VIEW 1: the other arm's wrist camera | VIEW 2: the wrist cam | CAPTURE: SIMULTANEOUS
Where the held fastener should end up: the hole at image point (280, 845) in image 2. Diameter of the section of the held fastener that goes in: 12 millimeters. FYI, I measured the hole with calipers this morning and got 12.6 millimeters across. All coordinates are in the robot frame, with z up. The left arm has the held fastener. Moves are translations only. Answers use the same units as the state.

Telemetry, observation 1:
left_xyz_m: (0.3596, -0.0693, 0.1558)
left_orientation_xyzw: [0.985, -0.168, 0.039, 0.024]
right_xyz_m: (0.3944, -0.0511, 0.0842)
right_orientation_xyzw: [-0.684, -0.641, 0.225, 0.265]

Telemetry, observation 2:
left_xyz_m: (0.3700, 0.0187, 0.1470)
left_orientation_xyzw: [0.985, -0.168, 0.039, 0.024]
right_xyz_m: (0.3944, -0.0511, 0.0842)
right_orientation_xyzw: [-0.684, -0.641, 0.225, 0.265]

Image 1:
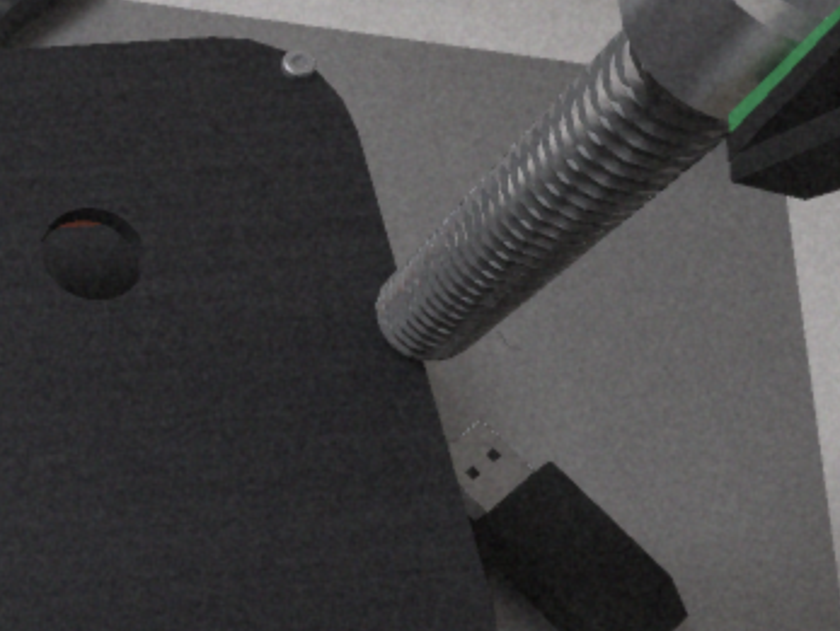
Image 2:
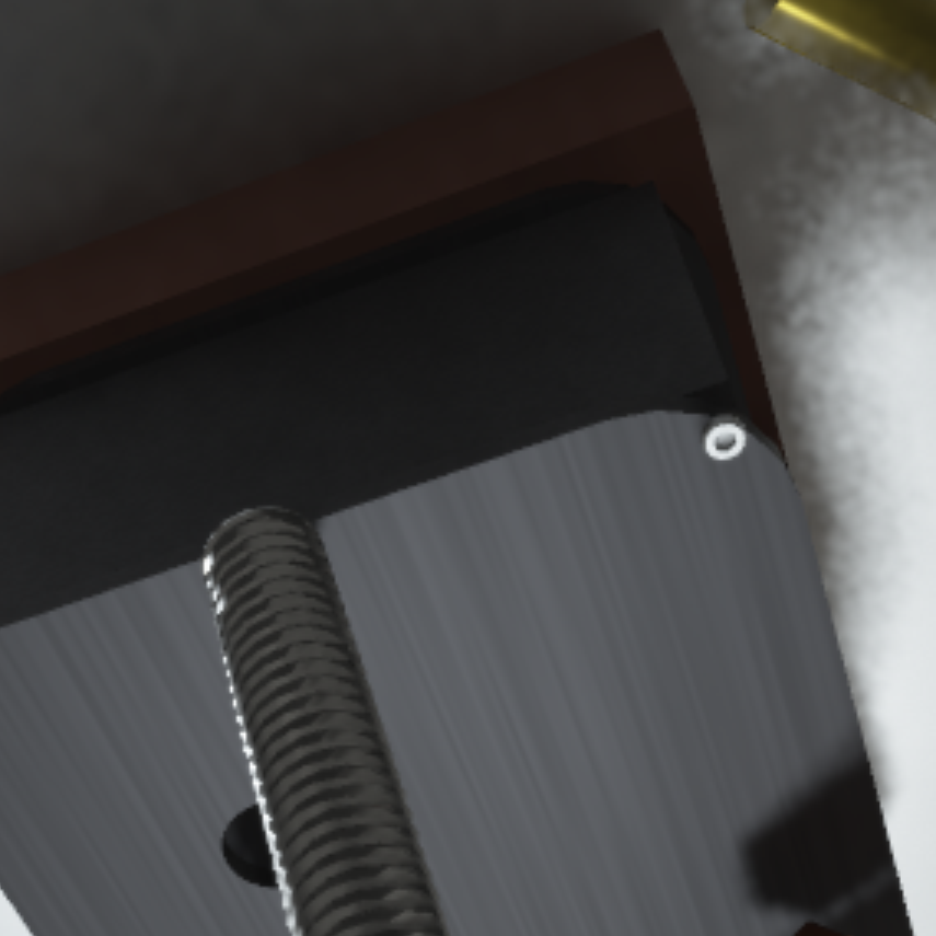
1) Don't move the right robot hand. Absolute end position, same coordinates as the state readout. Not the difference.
(0.3944, -0.0511, 0.0842)
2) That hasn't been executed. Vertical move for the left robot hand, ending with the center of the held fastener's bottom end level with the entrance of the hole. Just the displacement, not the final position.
(0.0000, 0.0000, -0.0032)
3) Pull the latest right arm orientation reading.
[-0.684, -0.641, 0.225, 0.265]
